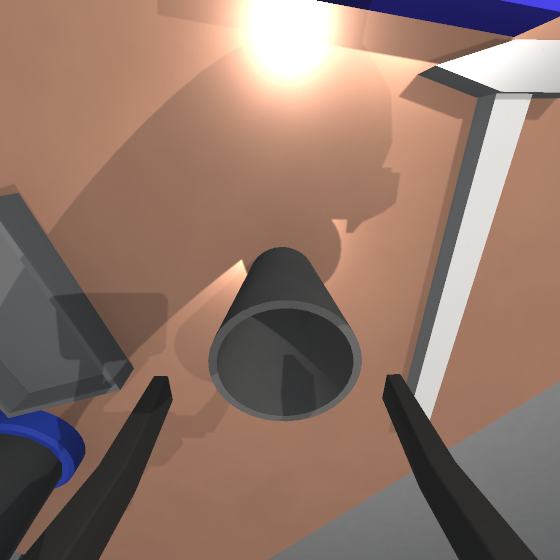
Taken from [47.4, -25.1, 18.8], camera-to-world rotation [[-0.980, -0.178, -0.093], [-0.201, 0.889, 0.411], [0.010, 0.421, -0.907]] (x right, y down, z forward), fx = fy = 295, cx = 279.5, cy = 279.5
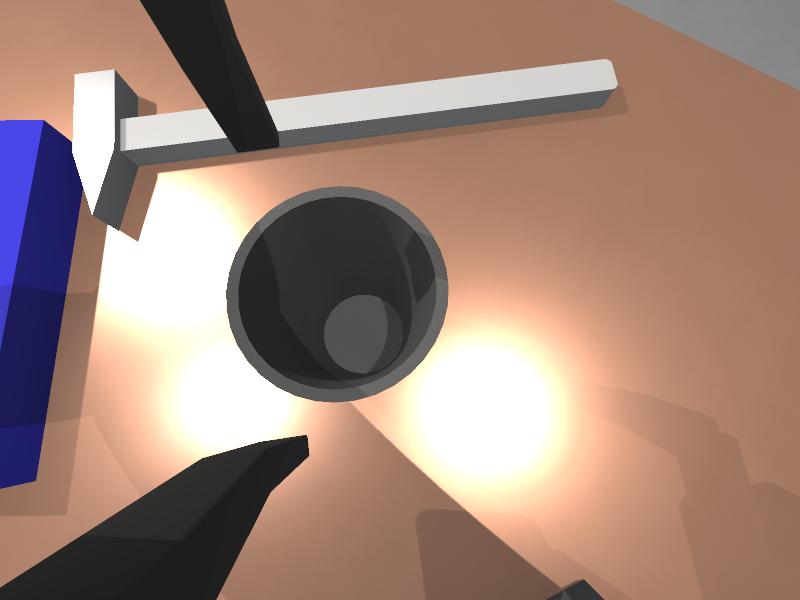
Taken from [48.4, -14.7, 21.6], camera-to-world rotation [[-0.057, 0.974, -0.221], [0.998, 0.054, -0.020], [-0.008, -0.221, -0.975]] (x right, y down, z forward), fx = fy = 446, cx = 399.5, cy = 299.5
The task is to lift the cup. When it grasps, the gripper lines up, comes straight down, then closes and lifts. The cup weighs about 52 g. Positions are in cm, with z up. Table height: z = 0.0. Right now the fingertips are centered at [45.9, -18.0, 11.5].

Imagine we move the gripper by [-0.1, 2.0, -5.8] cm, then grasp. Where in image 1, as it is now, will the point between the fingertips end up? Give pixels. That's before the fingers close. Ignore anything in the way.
[271, 333]

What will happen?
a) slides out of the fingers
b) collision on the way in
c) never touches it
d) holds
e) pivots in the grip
b
